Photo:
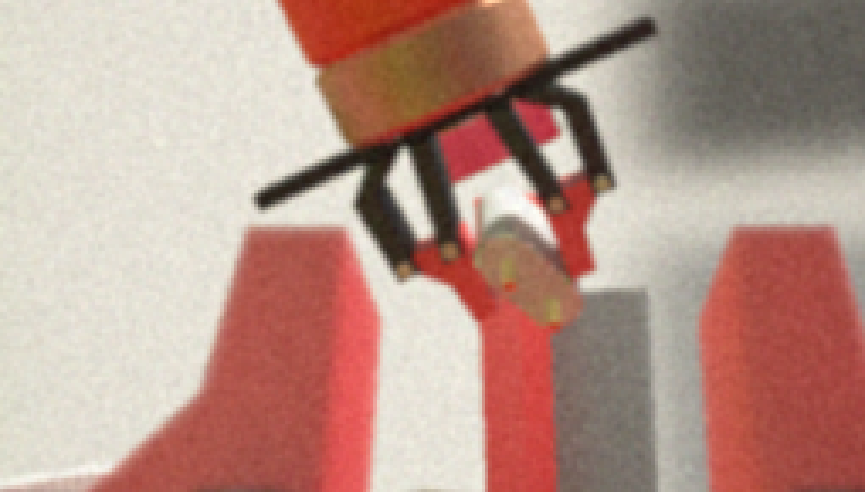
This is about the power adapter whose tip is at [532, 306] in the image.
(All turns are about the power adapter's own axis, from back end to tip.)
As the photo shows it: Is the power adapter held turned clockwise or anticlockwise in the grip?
Anticlockwise
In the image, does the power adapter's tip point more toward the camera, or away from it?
Toward
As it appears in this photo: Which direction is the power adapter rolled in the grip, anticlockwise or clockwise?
Anticlockwise
